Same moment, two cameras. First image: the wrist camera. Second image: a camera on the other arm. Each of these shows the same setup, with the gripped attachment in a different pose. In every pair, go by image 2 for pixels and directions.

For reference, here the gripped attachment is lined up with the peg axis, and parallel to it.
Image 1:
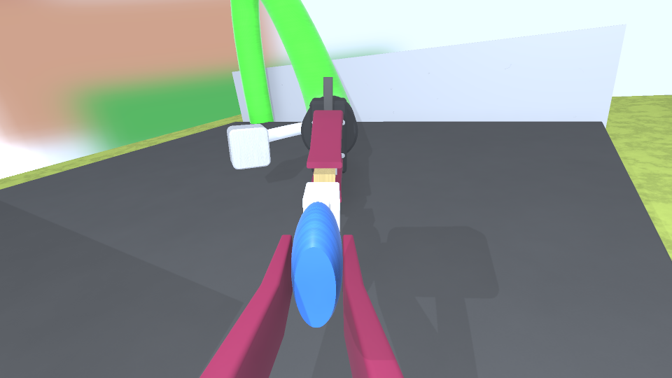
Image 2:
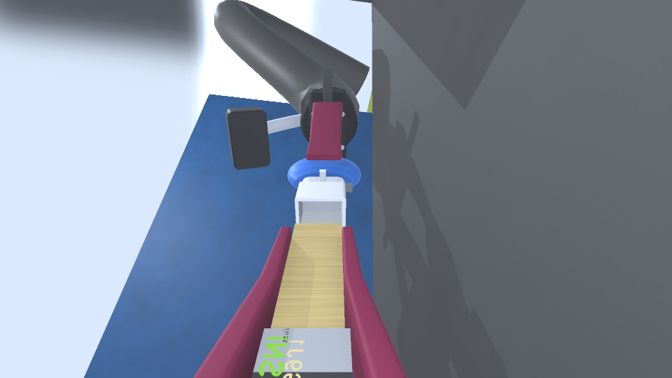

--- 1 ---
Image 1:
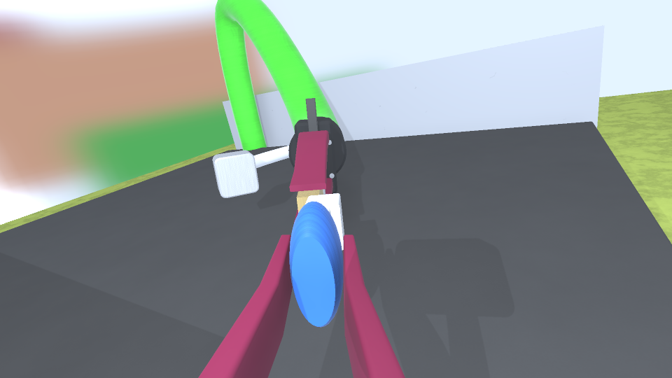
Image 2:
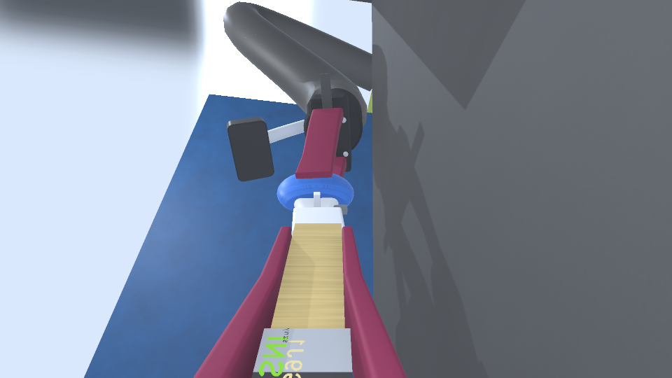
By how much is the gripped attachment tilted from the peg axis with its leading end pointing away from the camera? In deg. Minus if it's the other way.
2
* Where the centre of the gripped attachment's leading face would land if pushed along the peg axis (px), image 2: (317, 255)

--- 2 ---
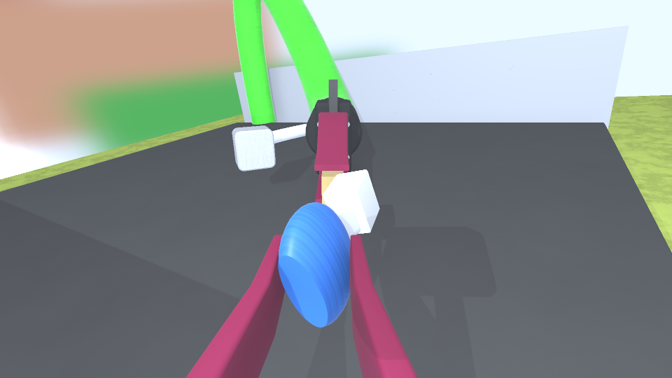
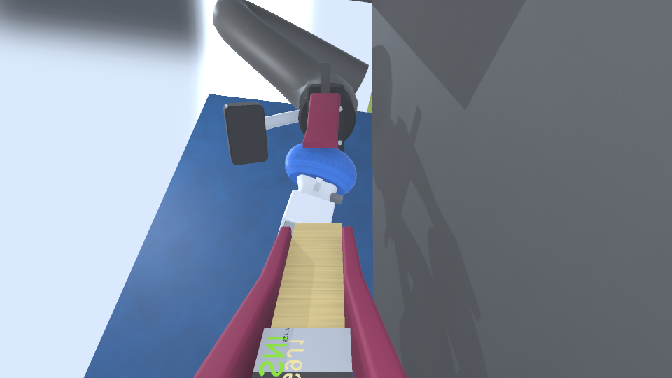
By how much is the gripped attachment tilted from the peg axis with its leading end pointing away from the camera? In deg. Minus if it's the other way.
20
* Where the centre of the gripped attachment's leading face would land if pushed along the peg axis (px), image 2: (297, 263)

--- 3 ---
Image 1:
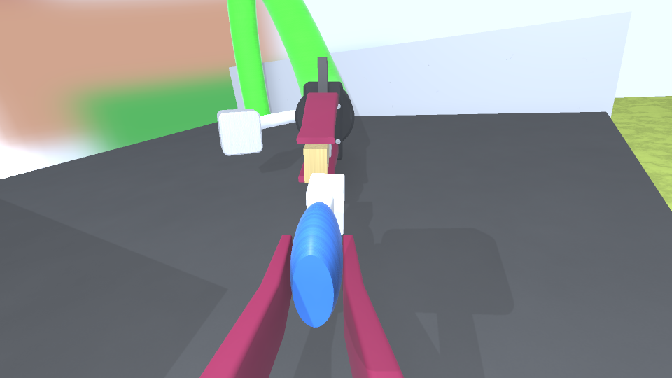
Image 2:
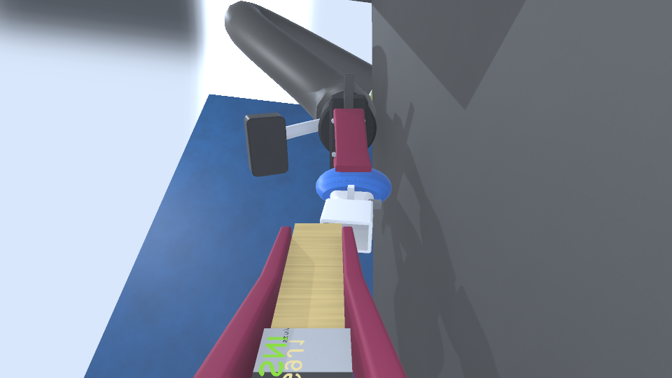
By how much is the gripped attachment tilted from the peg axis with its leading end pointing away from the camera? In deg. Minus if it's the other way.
3
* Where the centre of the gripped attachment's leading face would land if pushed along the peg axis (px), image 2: (346, 250)
